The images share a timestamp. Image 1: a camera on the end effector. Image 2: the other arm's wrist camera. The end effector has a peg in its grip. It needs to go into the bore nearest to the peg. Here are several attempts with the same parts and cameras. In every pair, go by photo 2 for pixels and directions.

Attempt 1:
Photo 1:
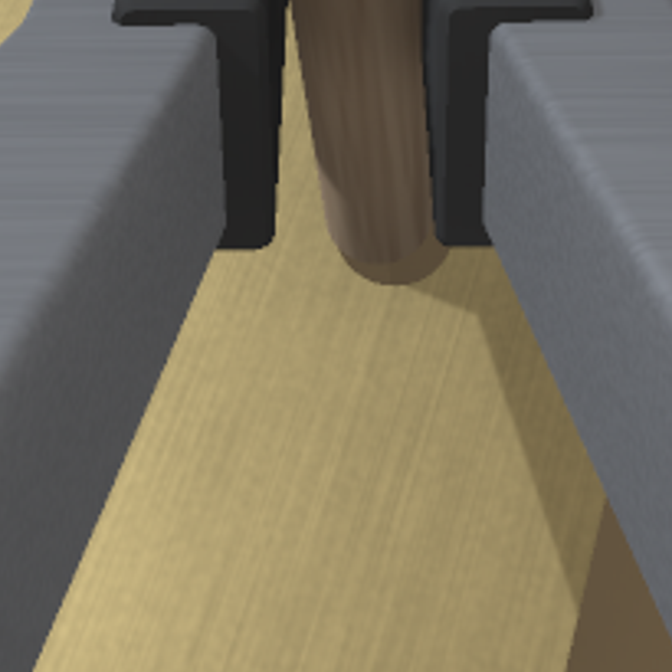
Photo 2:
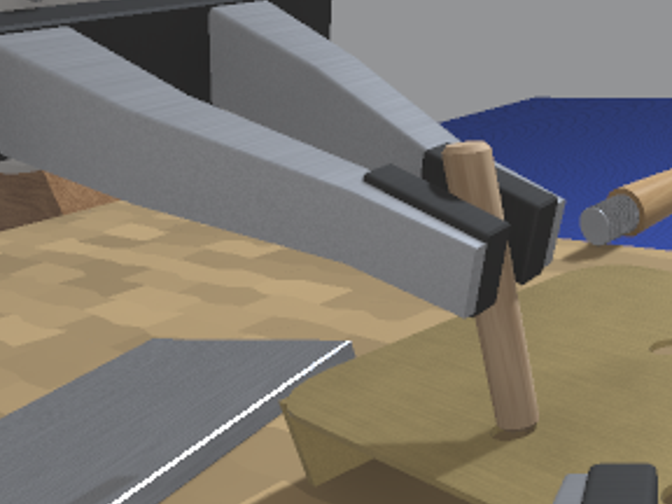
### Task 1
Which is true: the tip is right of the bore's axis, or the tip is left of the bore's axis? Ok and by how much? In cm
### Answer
Right, 0.1 cm
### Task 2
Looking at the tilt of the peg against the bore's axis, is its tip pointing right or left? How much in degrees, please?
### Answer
Left, 2 degrees
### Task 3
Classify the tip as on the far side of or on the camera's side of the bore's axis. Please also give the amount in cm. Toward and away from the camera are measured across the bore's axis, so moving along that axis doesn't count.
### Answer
Far side, 0.1 cm
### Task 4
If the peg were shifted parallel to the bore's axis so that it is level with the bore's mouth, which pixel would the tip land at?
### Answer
[519, 426]
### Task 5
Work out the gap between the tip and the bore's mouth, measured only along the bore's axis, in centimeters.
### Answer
0.0 cm

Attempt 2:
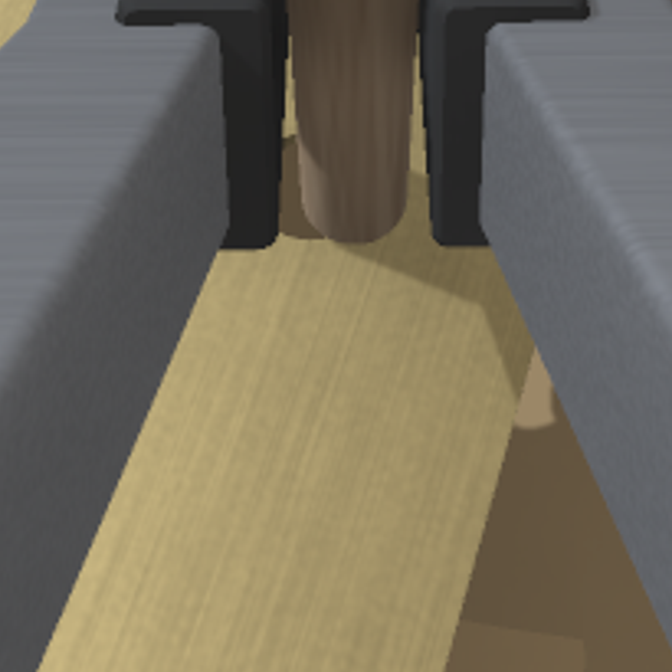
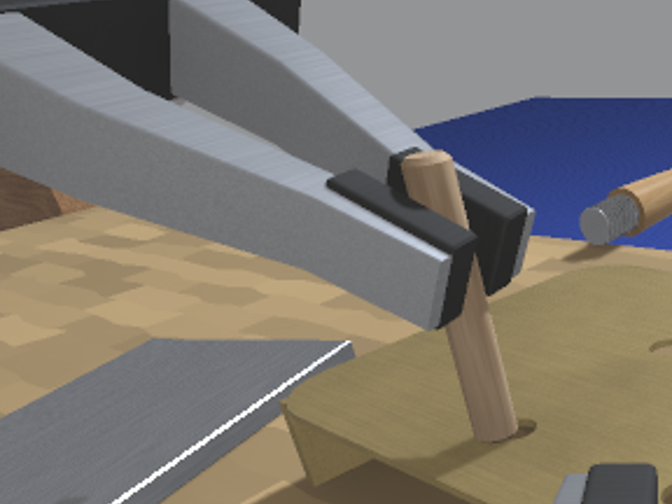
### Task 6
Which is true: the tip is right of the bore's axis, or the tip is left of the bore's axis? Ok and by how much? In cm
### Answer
Left, 0.3 cm
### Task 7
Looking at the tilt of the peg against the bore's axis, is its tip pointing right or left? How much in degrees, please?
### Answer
Right, 1 degree
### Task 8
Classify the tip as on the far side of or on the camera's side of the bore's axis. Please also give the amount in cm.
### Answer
Camera's side, 0.2 cm
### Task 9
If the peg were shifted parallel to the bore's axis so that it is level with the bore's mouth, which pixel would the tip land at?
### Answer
[497, 437]
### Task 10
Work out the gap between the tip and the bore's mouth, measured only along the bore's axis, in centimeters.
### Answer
0.0 cm

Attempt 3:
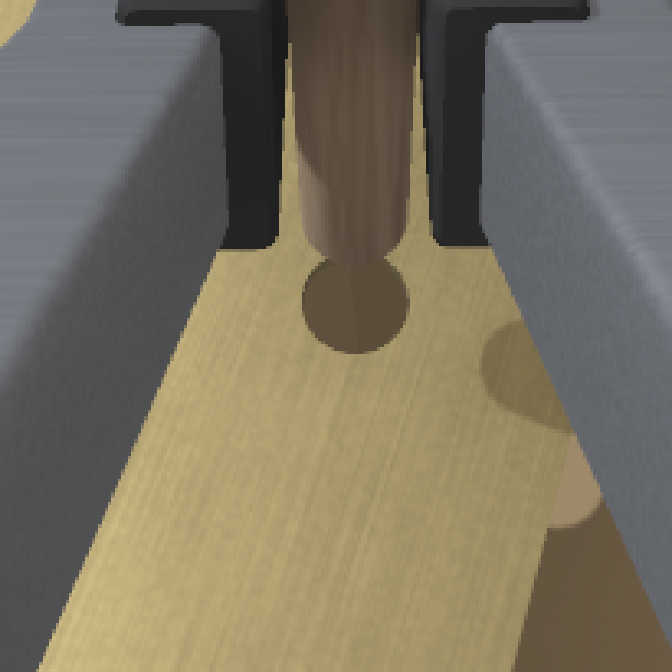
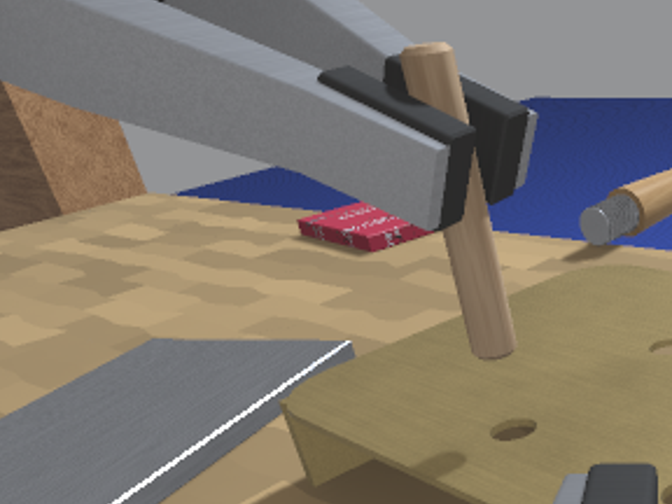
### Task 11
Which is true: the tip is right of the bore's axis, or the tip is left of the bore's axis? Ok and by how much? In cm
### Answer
0.0 cm
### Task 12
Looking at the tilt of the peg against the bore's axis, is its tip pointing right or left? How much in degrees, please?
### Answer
0 degrees
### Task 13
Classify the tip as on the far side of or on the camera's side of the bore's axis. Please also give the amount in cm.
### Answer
0.0 cm
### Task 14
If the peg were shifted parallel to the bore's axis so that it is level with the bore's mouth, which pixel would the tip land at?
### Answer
[513, 429]
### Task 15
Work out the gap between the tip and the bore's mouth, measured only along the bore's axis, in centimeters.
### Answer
1.6 cm

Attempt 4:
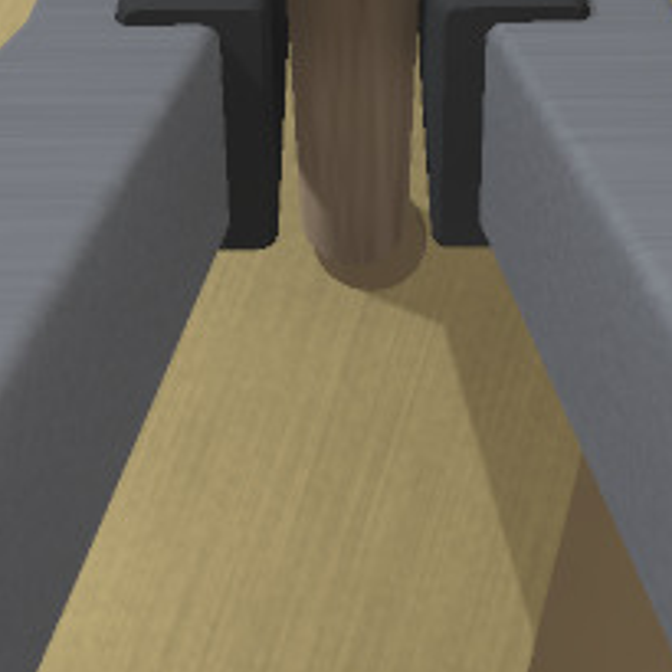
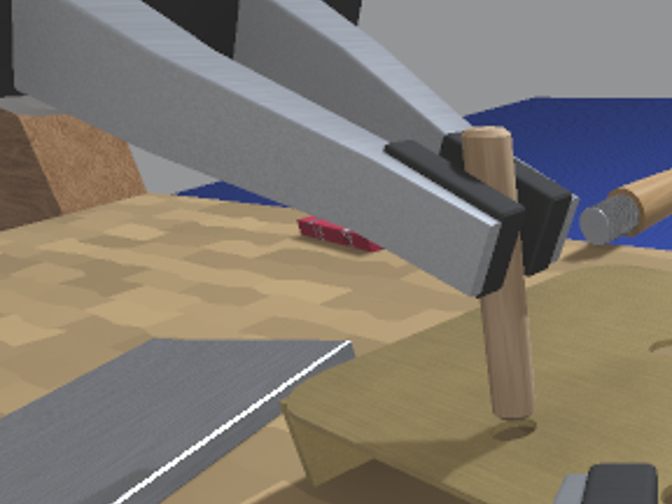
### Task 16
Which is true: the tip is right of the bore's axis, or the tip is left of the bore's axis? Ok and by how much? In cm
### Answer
Right, 0.1 cm
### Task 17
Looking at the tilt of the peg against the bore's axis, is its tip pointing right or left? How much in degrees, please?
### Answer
Left, 6 degrees
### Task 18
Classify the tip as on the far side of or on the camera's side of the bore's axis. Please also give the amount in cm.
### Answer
Far side, 0.1 cm
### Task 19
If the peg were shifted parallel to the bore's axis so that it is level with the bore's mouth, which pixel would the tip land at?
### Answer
[517, 426]
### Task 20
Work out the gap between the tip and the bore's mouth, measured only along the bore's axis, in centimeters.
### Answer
0.3 cm

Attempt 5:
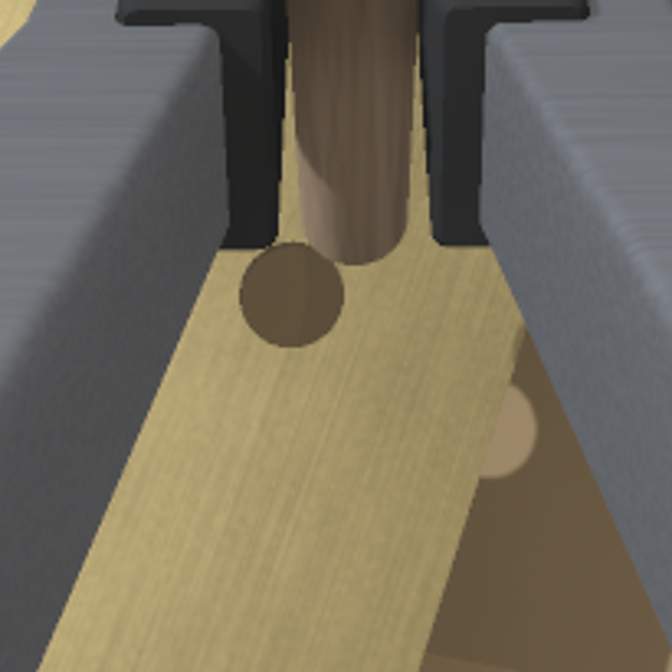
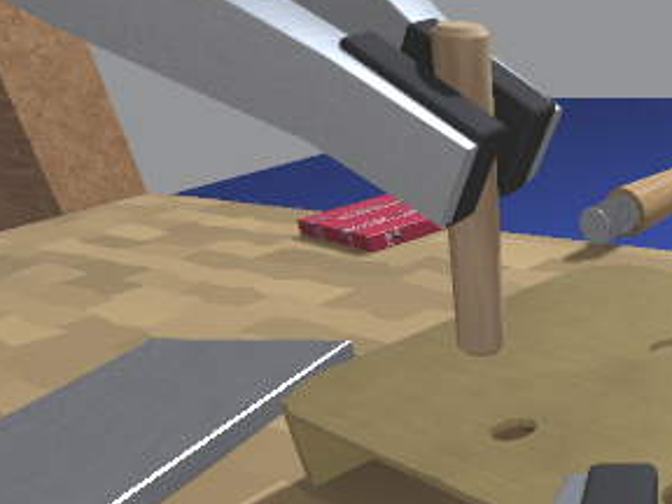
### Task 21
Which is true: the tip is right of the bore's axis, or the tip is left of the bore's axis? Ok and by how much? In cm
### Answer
Left, 0.2 cm
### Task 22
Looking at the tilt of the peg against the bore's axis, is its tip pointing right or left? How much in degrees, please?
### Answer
Left, 8 degrees
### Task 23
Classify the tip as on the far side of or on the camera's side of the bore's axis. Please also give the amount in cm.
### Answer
Camera's side, 0.6 cm
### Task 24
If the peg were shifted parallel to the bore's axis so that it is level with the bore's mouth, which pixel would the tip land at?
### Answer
[504, 444]
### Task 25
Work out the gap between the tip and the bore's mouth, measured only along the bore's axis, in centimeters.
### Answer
2.0 cm
